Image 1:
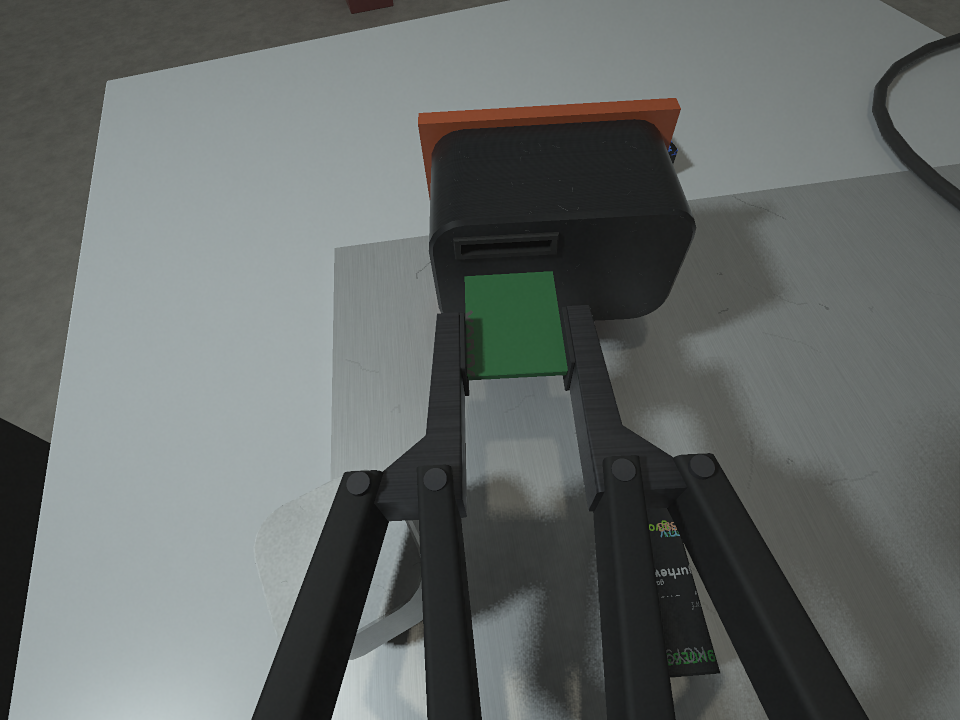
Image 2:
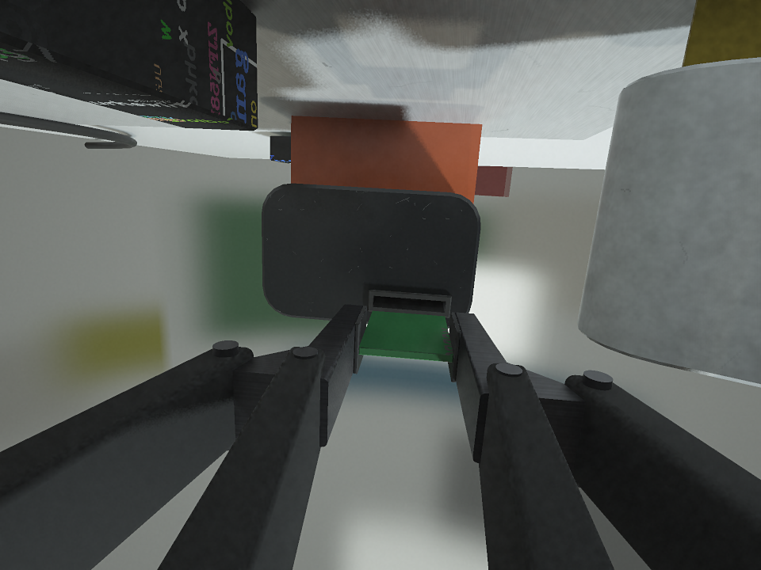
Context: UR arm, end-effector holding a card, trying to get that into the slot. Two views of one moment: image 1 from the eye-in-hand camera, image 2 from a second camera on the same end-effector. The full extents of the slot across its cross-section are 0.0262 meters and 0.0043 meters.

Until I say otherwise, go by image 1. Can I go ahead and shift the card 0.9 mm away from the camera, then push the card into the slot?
Yes. It's already straight, so go ahead.
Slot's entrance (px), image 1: (506,248)
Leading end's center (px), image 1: (508,275)
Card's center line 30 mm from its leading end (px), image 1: (516,368)
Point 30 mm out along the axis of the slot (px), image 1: (513,332)
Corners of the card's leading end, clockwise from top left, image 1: (464,275), (552,270), (552,275), (465,281)
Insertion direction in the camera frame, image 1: [-0.03, -0.84, 0.54]
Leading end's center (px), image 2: (408,316)
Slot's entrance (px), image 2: (408,304)
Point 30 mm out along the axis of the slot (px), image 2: (406,333)
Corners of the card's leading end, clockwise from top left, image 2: (372,310), (444,316), (444,322), (372,316)
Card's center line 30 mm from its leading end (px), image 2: (405,351)
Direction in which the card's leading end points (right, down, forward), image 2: [0.09, -0.23, 0.97]
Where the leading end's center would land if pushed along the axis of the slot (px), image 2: (408,306)
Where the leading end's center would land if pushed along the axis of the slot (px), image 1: (505,245)
